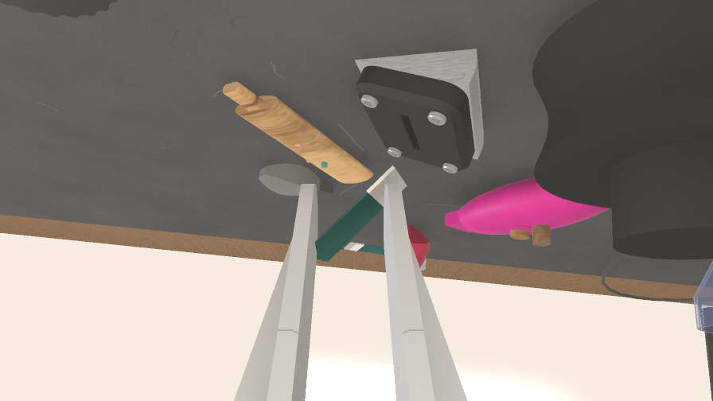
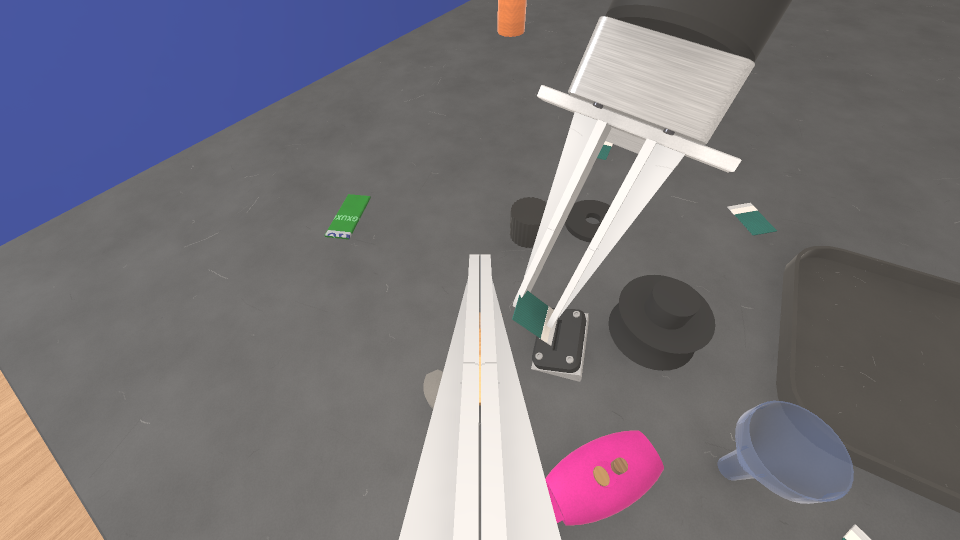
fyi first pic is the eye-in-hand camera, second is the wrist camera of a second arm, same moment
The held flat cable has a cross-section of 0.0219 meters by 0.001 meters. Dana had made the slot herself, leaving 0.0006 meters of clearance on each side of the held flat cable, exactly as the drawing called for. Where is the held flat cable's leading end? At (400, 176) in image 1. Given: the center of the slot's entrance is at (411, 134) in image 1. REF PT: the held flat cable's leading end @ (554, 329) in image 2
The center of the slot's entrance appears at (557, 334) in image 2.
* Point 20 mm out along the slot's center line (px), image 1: (385, 195)
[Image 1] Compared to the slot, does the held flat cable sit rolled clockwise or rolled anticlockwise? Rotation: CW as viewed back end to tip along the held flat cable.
Clockwise
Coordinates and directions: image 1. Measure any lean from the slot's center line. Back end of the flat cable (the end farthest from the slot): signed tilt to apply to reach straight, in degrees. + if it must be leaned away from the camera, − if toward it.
-13°
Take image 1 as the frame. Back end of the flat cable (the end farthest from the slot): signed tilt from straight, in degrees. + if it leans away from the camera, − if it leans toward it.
13°
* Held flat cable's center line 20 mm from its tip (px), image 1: (352, 223)
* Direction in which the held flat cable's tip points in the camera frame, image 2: [0.71, 0.52, 0.47]
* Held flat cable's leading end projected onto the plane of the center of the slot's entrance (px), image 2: (558, 338)
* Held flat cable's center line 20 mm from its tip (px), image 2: (534, 314)
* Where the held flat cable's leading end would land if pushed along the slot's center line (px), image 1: (415, 140)
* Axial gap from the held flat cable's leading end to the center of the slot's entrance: 12.3 mm
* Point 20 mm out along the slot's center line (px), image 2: (551, 318)
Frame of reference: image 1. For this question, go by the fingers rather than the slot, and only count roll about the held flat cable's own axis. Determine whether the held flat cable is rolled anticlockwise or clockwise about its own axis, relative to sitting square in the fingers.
Anticlockwise
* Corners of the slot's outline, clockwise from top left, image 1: (400, 114), (407, 116), (420, 151), (414, 149)
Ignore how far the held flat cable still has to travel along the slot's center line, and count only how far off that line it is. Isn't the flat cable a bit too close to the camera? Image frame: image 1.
No
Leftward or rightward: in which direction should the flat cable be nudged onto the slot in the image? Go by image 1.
Leftward
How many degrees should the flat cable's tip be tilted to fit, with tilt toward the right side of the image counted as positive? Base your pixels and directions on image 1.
-23°
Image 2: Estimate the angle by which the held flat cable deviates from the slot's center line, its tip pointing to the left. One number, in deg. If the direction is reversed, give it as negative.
-25
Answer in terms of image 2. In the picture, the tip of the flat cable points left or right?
right
